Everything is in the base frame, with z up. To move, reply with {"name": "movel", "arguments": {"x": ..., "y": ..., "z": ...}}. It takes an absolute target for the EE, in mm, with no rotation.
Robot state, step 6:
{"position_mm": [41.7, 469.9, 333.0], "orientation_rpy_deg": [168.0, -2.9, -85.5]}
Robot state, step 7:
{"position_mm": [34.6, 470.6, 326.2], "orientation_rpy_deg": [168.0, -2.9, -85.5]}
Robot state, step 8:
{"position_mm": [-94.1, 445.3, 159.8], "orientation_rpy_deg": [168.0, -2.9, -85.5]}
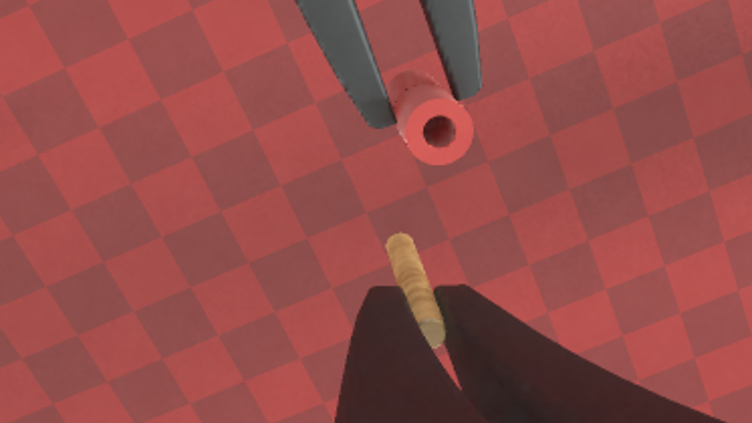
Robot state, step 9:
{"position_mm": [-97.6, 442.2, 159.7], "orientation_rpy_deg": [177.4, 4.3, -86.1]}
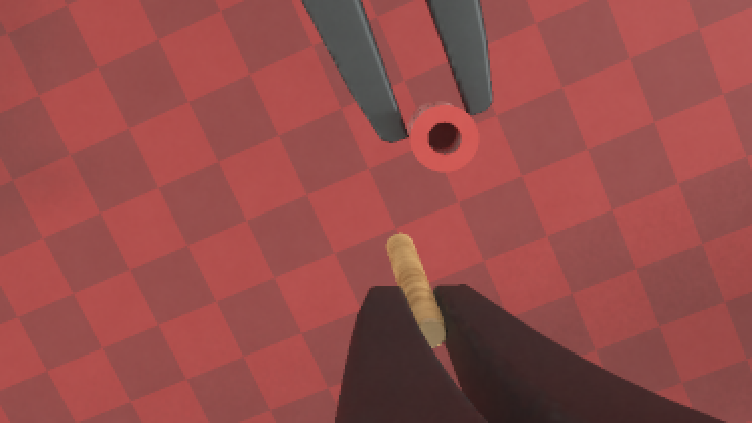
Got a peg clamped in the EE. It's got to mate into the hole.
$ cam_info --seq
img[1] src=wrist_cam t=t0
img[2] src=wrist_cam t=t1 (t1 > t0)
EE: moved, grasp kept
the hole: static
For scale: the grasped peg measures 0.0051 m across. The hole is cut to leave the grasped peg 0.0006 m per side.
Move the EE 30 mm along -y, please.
{"name": "movel", "arguments": {"x": -97.6, "y": 412.2, "z": 159.7}}
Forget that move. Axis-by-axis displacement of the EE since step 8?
[-3.5, -3.1, -0.1]
